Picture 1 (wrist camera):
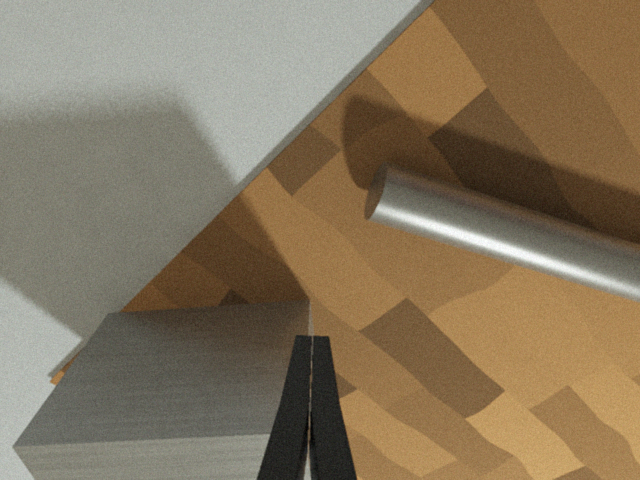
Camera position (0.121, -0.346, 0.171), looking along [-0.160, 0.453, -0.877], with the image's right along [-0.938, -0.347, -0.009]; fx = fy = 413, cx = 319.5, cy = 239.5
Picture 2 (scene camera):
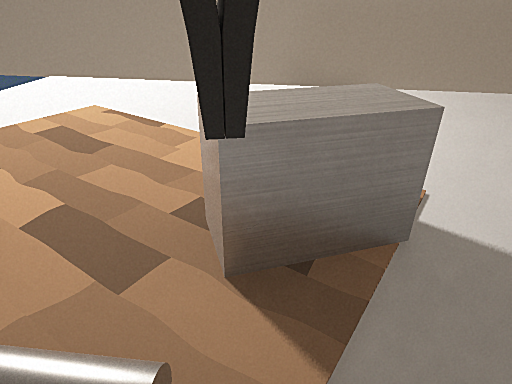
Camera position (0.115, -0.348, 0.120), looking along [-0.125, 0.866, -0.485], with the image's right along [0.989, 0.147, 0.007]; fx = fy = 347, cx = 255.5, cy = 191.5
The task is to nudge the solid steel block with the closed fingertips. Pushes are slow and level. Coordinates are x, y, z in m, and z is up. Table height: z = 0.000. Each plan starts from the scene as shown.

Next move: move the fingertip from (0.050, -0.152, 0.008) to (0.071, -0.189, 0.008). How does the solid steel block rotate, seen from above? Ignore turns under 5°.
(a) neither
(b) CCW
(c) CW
b

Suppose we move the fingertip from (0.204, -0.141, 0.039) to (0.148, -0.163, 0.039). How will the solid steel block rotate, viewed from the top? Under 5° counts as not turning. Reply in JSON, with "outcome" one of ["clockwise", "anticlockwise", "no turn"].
{"outcome": "no turn"}

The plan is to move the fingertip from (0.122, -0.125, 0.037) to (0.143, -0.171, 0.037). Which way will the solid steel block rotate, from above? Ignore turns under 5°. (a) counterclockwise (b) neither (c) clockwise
c

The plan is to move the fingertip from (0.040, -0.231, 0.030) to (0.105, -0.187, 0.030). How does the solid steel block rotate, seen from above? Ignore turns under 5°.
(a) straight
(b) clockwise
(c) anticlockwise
a

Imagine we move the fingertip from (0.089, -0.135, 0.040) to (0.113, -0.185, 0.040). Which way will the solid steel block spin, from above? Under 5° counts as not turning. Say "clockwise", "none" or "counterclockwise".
counterclockwise

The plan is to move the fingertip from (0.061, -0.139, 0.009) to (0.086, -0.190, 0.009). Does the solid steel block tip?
No.

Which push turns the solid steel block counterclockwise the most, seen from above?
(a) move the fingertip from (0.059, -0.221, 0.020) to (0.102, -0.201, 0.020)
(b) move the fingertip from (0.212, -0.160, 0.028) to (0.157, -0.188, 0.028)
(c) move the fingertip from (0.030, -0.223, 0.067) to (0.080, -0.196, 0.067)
(a)
